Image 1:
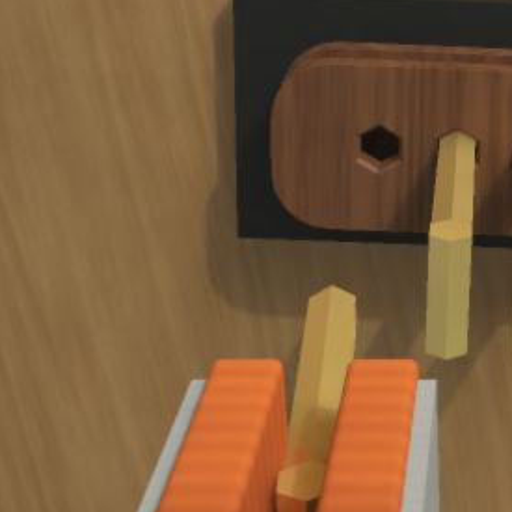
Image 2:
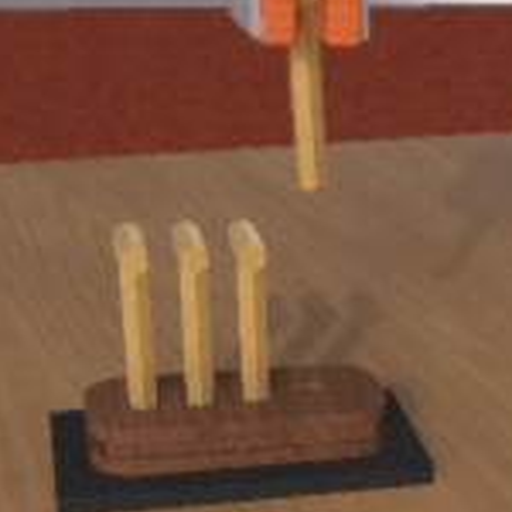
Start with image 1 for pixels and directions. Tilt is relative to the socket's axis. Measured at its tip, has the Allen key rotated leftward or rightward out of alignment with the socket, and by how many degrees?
Leftward, 3°
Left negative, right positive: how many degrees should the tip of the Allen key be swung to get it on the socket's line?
3°
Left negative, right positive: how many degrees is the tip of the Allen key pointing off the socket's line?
-3°
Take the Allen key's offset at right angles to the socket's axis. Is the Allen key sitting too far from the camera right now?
Yes
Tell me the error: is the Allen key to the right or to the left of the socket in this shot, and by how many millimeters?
To the left, 1.3 millimeters
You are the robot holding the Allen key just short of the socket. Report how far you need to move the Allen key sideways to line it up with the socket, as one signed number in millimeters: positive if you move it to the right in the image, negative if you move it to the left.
+1.3 mm
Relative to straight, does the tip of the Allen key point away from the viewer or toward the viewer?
away
